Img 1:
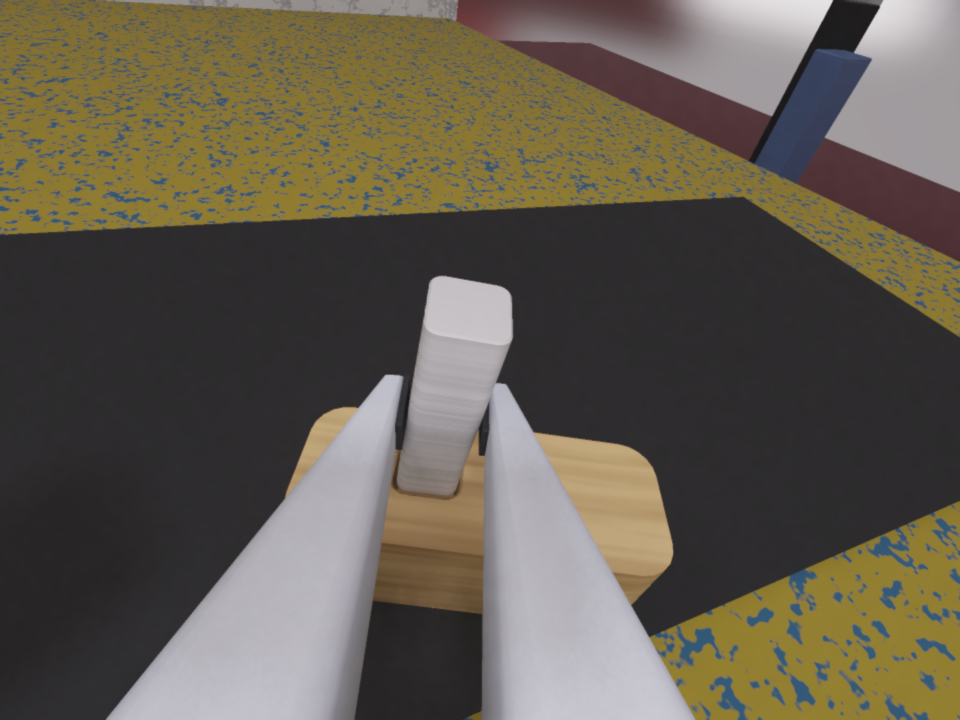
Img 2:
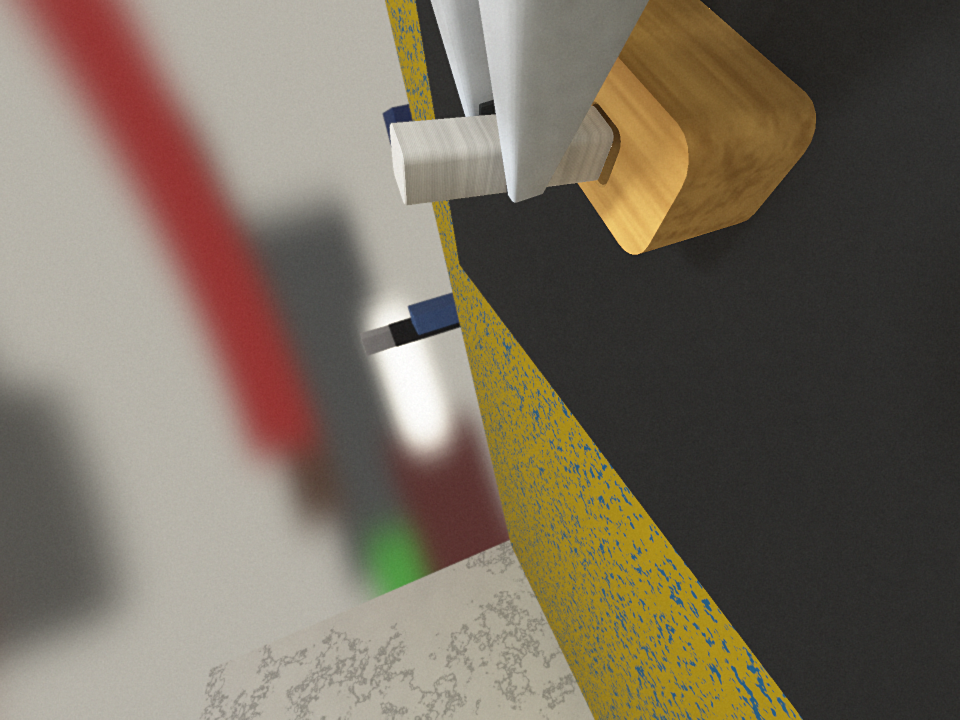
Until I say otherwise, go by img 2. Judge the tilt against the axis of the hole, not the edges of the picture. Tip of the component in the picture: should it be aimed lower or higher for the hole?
higher
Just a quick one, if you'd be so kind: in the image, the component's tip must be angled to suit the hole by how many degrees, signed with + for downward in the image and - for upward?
-6°
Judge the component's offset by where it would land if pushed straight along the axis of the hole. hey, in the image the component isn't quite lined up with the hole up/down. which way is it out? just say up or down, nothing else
up
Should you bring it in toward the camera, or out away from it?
Out away from it
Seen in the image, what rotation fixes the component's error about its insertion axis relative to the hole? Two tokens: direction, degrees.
clockwise 3
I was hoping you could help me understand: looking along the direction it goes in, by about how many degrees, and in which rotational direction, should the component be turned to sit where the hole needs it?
3° clockwise
